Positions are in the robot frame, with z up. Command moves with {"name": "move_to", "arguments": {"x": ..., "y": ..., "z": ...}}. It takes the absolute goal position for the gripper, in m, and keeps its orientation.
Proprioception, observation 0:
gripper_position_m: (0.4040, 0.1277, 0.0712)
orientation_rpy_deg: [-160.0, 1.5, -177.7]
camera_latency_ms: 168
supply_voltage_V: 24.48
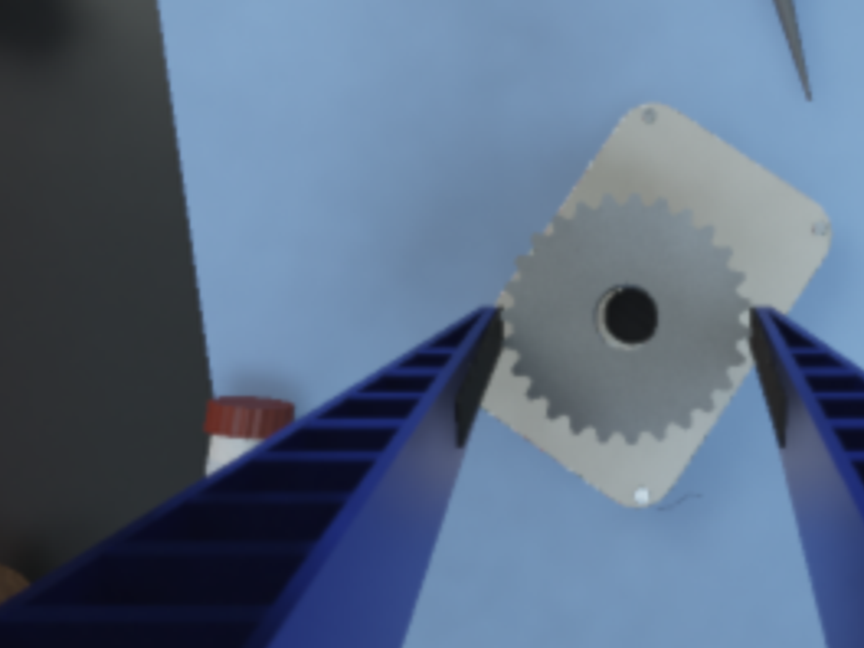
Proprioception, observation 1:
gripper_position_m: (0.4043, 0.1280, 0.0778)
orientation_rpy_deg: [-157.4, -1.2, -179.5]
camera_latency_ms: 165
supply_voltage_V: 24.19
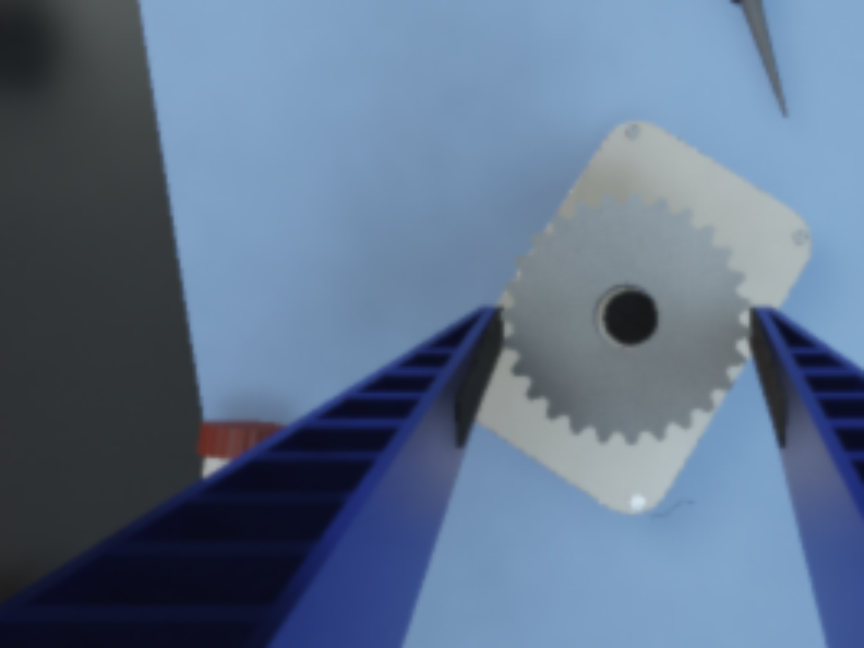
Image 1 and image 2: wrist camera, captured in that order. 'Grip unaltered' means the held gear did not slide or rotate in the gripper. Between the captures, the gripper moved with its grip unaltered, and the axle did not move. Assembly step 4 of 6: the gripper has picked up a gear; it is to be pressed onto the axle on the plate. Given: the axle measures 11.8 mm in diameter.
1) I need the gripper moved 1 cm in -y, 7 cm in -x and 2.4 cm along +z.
{"name": "move_to", "arguments": {"x": 0.3343, "y": 0.1180, "z": 0.1018}}

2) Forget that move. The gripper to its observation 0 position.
{"name": "move_to", "arguments": {"x": 0.4040, "y": 0.1277, "z": 0.0712}}
